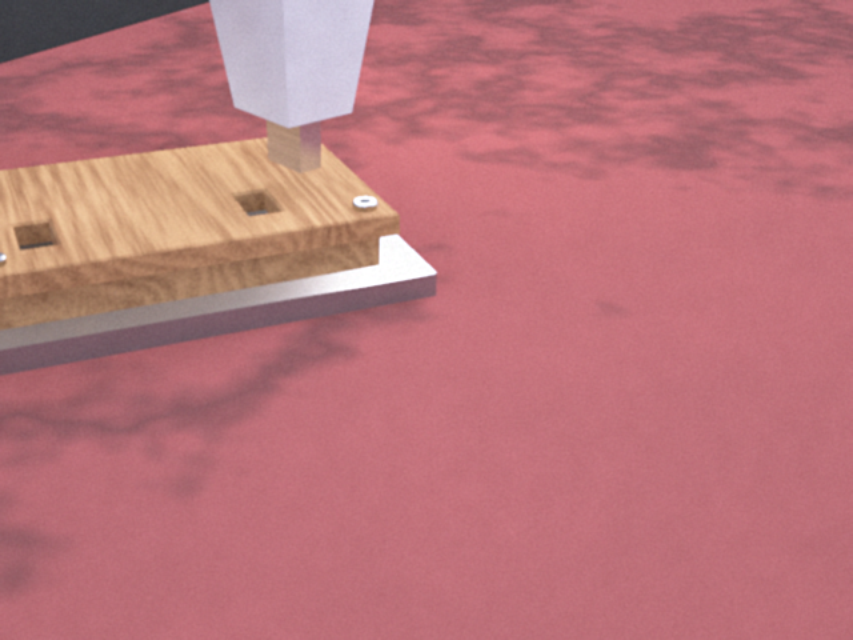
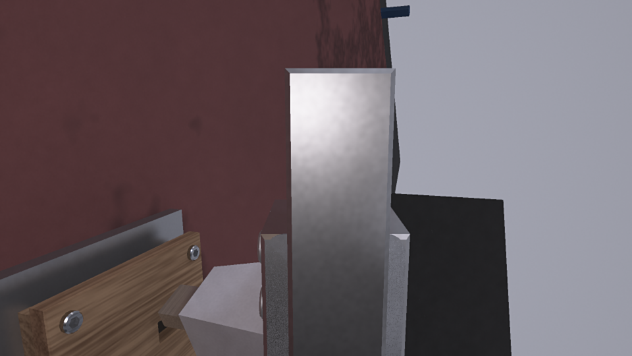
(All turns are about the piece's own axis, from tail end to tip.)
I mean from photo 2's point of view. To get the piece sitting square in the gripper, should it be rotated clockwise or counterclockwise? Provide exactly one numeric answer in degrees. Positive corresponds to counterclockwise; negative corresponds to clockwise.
-20
